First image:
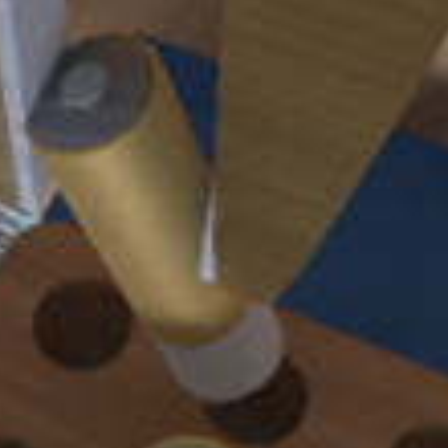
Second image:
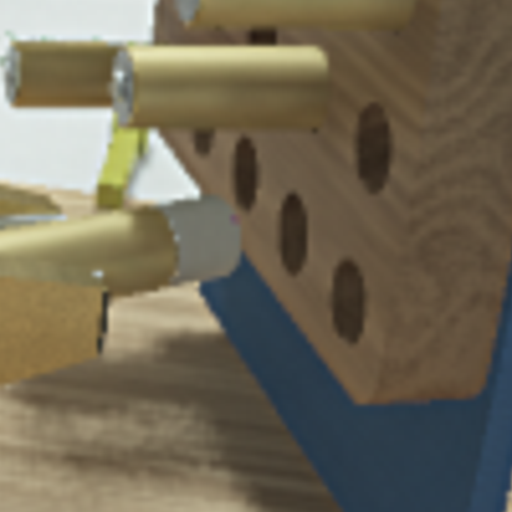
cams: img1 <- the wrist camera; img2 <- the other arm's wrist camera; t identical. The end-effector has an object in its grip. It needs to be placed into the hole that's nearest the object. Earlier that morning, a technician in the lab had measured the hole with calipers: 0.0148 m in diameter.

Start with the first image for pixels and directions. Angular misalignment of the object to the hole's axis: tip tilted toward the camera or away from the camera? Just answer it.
toward
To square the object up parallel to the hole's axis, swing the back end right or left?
right
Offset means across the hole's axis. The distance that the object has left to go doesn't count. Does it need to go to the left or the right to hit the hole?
right
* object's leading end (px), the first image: x=228, y=352
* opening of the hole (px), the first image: x=255, y=396
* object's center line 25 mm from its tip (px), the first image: x=169, y=242
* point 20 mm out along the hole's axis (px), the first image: x=272, y=339
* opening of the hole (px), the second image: x=292, y=234
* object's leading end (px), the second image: x=216, y=235
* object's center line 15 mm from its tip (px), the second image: x=146, y=248
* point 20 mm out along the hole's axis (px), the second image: x=184, y=236
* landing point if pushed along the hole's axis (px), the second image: x=303, y=233
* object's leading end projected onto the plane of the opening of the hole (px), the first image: x=218, y=397
